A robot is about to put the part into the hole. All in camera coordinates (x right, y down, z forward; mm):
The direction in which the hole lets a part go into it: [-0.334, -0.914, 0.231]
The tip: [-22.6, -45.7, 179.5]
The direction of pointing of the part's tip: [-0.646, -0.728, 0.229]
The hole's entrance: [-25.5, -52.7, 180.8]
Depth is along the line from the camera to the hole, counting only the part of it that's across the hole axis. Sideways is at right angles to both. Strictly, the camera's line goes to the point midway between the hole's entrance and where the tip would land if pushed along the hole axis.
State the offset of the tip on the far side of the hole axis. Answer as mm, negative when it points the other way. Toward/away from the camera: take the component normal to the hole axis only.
0
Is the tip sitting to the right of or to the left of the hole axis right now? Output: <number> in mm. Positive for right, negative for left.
0
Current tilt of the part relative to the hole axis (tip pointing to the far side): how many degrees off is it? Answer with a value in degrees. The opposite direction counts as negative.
2
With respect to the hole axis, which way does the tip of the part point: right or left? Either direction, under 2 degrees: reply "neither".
left
